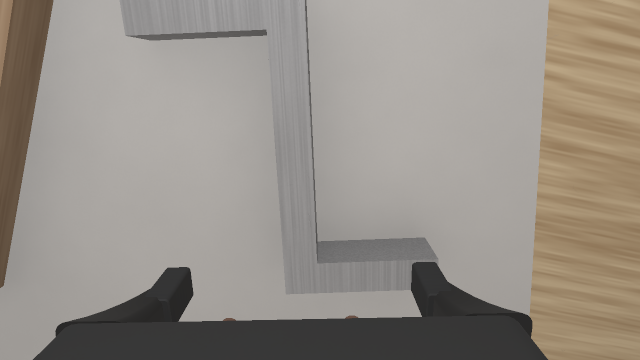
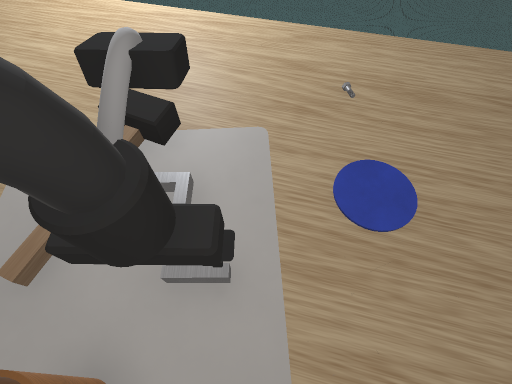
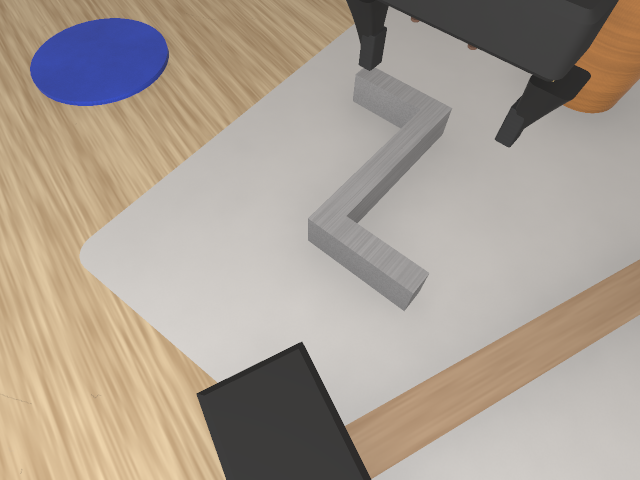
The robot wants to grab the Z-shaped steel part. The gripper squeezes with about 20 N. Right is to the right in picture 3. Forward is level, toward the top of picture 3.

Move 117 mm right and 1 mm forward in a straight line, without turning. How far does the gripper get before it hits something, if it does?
About 102 mm
